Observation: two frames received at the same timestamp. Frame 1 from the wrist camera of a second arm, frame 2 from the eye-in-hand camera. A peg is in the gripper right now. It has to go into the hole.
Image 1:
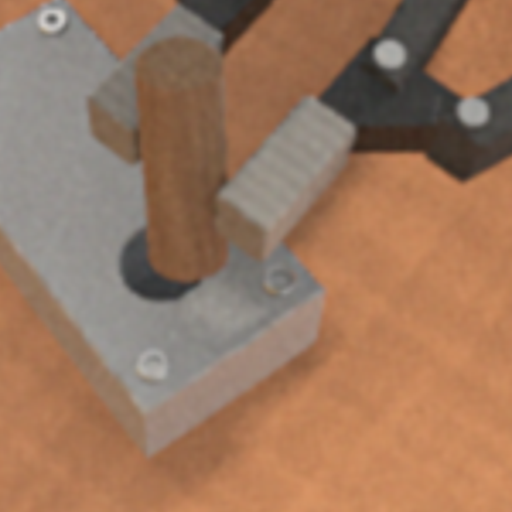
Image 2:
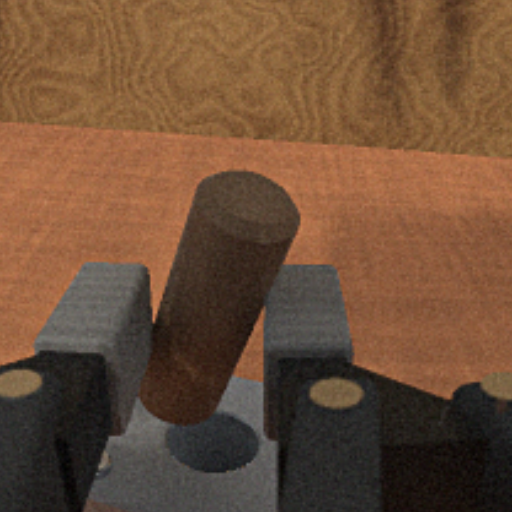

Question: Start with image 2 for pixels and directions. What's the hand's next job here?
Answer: Tilt the peg's top 13° left and 15° to the far side, pivoting on its tip. Move the peg 5.7 mm right and 0.7 mm to the near side. Then push it straight in.
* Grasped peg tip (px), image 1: x=189, y=260
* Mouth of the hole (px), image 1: x=162, y=261
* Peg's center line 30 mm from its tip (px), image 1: x=181, y=104
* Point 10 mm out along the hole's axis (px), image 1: x=161, y=231
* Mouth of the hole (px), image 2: x=213, y=439
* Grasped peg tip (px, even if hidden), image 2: x=175, y=396
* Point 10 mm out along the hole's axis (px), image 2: x=215, y=389
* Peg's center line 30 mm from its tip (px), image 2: x=231, y=249
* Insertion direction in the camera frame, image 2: [-0.08, 0.94, 0.32]
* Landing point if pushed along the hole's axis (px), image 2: x=175, y=435
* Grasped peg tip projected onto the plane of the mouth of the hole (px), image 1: x=189, y=283
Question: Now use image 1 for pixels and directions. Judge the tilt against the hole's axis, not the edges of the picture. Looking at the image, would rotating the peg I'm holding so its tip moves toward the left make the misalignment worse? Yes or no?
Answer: No
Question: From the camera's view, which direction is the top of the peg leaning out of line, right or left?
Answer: Left
